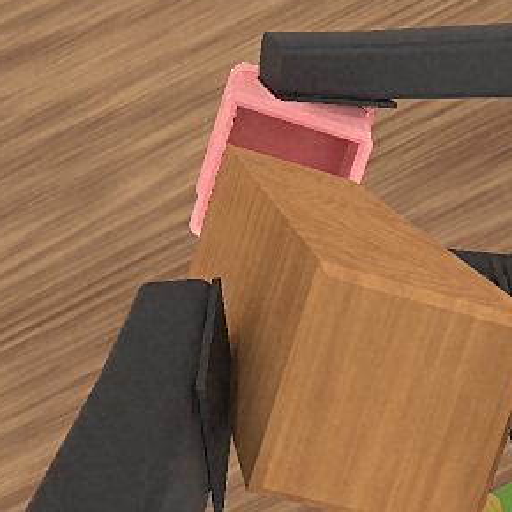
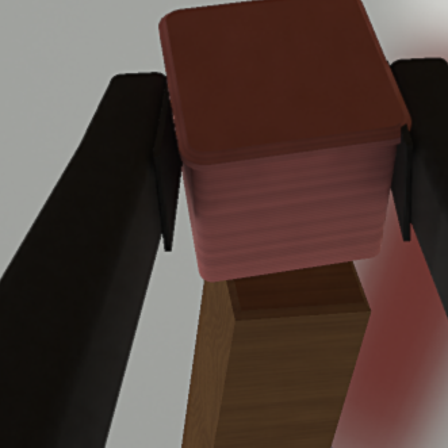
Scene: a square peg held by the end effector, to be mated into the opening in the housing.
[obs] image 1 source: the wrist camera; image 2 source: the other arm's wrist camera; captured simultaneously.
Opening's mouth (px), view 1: (279, 185)
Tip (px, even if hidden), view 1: (271, 226)
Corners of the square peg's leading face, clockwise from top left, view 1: (230, 150), (346, 184), (310, 298), (195, 267)
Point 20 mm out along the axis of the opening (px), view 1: (276, 211)
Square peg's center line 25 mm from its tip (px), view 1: (288, 251)
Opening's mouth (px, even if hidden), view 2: (275, 197)
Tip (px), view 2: (289, 258)
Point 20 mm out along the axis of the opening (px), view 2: (273, 262)
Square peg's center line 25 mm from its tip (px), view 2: (271, 342)
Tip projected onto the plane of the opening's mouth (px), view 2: (292, 194)
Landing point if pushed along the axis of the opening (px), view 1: (274, 199)
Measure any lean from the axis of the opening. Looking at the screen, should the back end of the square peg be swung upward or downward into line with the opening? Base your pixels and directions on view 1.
downward
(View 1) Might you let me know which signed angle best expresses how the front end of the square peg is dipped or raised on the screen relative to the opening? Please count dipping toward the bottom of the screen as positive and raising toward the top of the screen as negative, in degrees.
+6°
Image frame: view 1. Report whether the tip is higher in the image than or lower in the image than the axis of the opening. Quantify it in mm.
3.0 mm lower
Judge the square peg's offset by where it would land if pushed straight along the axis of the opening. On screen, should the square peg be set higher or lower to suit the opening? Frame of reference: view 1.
higher
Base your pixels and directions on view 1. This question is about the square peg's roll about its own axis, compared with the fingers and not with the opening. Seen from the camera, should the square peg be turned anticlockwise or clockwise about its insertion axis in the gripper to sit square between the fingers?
Anticlockwise
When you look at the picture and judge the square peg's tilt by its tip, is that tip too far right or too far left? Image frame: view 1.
The tip is too far left.
